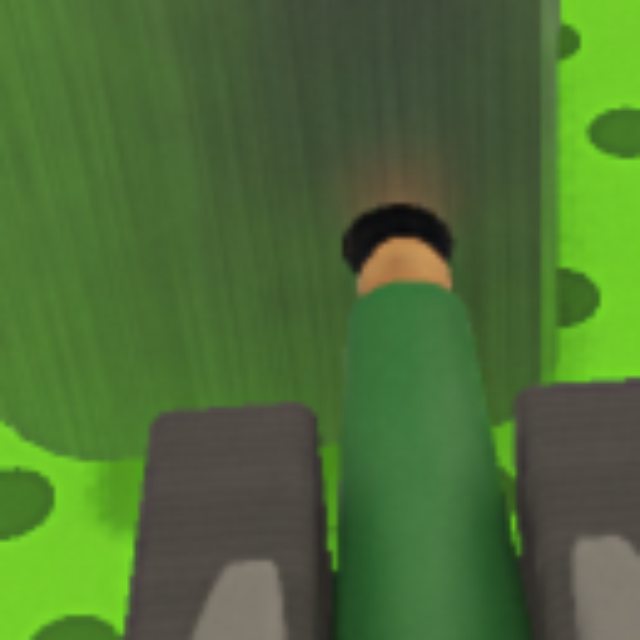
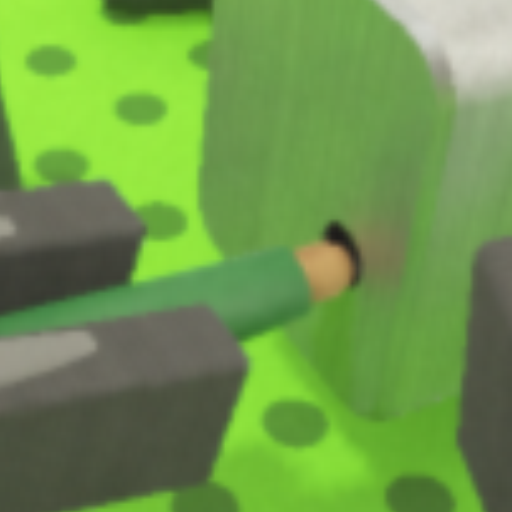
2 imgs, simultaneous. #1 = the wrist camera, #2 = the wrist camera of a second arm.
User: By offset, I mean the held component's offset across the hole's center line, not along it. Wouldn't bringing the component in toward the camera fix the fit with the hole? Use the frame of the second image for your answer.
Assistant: Yes

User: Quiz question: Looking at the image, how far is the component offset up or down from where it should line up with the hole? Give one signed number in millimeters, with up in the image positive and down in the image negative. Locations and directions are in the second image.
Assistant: -1 mm
